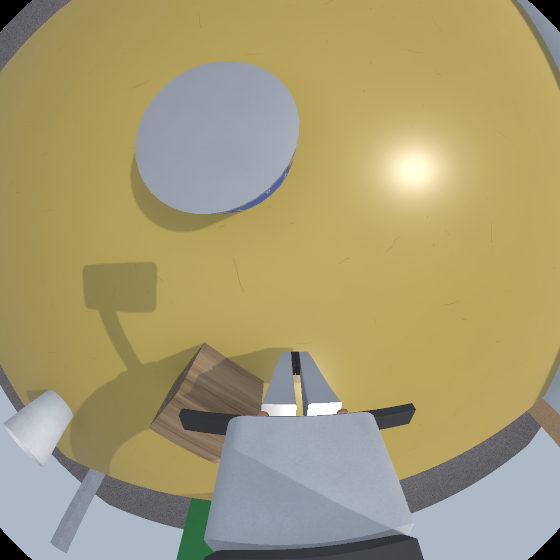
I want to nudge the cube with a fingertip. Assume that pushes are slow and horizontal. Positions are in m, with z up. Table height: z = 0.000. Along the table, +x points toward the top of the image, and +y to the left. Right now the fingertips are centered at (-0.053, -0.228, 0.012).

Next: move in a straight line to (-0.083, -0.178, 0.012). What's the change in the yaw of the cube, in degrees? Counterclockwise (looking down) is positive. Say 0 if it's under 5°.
0

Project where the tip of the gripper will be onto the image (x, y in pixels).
(225, 387)

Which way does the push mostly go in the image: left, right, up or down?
left

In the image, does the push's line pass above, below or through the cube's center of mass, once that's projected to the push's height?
Through it

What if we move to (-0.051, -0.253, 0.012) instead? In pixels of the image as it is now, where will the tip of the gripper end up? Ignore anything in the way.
(330, 352)
